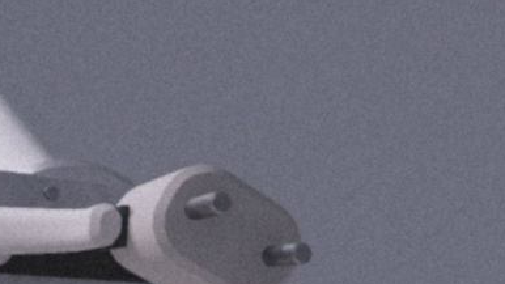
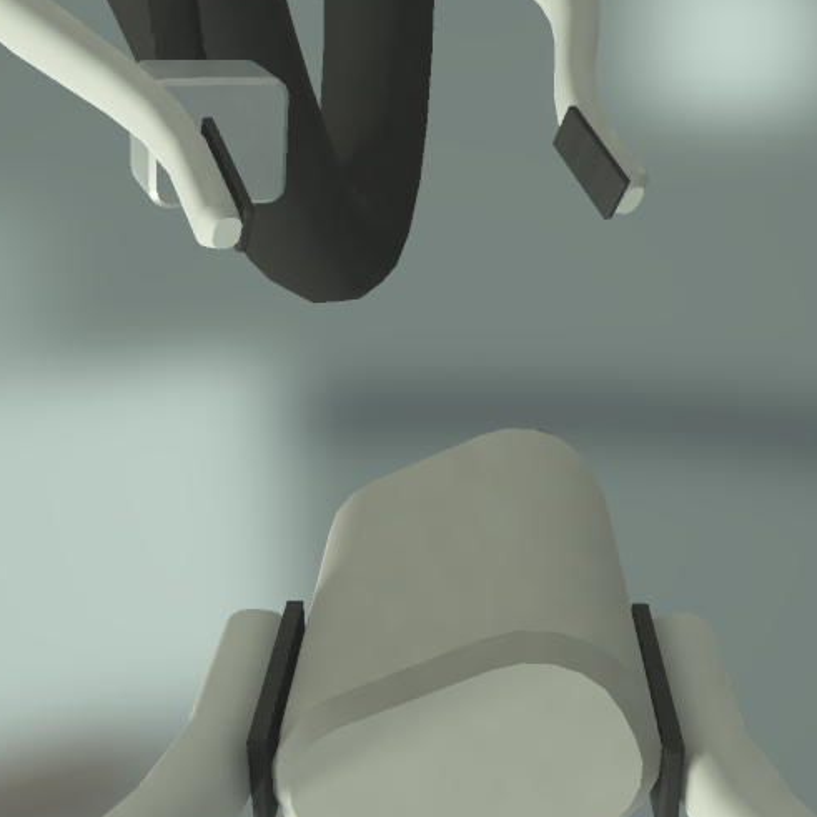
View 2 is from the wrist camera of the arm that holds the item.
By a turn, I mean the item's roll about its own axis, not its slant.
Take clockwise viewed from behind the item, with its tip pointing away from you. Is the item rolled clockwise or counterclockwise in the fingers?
counterclockwise
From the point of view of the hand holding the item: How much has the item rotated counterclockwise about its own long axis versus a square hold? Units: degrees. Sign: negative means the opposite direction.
+25
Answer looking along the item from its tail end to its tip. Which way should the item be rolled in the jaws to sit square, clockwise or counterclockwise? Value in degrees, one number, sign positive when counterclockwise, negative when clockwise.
-25
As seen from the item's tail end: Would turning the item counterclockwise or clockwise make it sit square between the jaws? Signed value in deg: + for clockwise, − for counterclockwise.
+25
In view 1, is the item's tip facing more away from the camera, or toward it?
toward
